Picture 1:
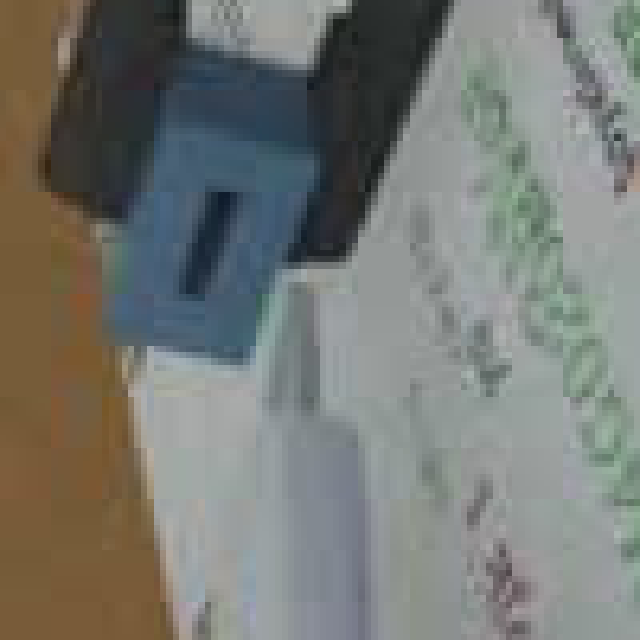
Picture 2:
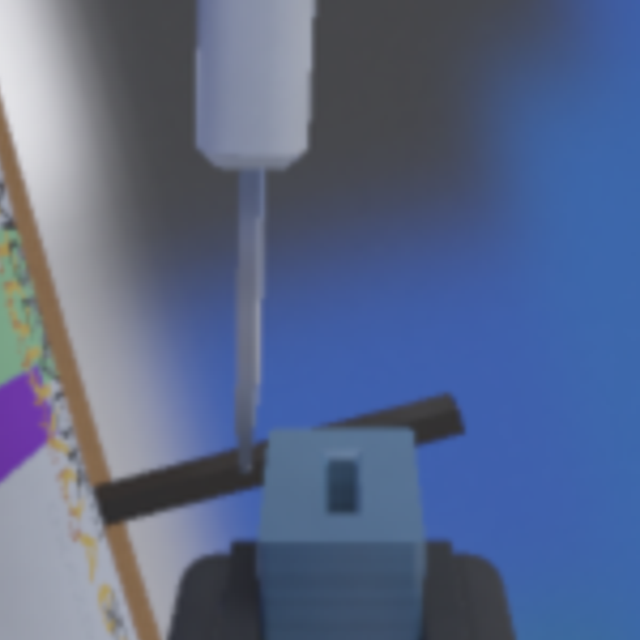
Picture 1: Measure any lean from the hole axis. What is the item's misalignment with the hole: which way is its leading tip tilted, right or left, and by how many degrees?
Right, 2.5 degrees
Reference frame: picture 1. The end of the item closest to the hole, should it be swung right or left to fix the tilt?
It should be swung left.
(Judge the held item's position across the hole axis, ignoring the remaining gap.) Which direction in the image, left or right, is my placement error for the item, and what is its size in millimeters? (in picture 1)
Right, 9.6 mm
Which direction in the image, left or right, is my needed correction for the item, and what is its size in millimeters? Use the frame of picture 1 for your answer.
Left, 9.6 mm
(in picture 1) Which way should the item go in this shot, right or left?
It should go left.
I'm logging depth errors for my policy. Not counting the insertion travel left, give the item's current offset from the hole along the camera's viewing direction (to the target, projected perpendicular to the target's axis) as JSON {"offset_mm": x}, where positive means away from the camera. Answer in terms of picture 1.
{"offset_mm": 7.4}
